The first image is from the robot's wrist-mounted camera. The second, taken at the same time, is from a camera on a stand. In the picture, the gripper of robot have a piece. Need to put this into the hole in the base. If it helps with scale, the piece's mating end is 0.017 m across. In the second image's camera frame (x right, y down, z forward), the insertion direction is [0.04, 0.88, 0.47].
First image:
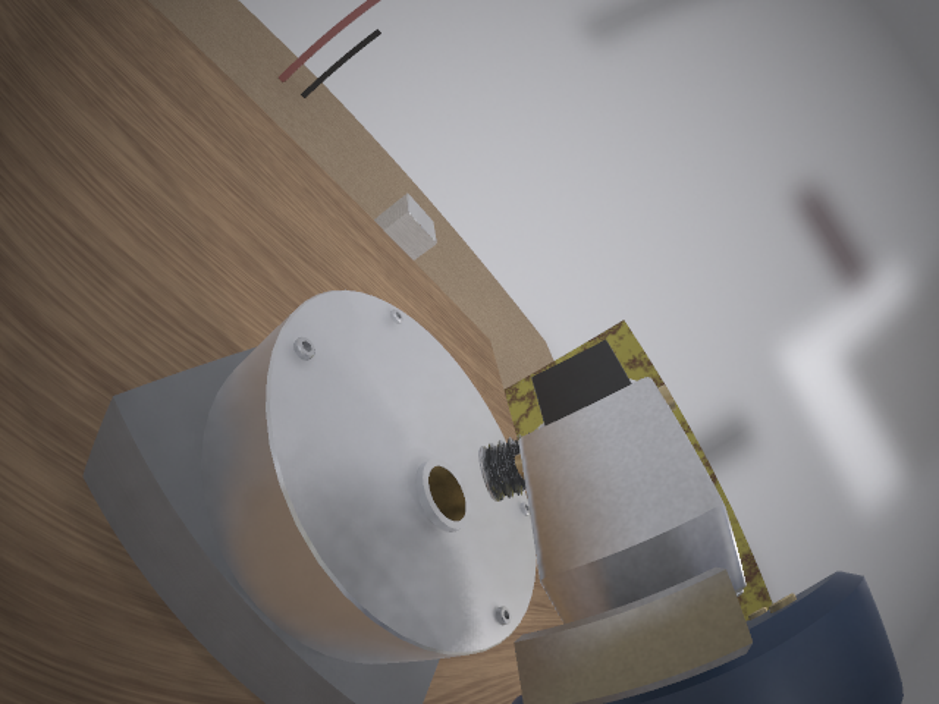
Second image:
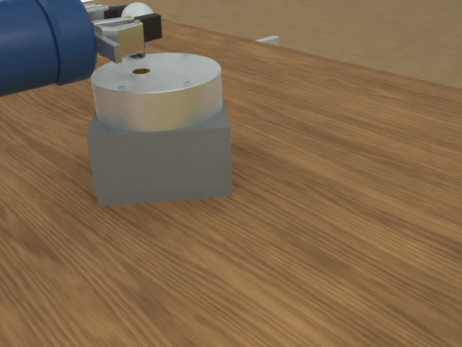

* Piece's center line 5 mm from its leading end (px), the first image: (504, 469)
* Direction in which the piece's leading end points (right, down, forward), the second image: [-0.13, 0.75, 0.65]
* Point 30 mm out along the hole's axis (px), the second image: (137, 40)
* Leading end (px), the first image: (487, 474)
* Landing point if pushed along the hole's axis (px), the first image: (443, 493)
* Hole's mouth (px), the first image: (448, 493)
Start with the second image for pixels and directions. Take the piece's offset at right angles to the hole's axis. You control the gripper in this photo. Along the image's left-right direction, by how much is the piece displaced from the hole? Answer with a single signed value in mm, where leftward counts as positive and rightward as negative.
+2 mm
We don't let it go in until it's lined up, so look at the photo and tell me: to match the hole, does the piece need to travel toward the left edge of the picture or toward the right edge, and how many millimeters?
Toward the right edge, 2 mm
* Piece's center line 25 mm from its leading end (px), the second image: (137, 31)
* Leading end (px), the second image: (137, 55)
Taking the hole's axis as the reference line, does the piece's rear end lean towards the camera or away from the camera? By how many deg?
14° towards
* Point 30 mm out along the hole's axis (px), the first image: (536, 452)
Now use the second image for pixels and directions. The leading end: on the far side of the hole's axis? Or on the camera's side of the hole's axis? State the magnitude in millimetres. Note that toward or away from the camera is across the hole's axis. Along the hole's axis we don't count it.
1 mm to the far side
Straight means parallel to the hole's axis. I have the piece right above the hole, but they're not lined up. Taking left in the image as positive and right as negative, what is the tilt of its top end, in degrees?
-7°
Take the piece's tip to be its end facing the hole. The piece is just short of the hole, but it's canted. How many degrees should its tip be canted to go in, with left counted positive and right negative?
-7°
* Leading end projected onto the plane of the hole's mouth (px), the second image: (139, 71)
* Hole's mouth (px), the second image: (141, 71)
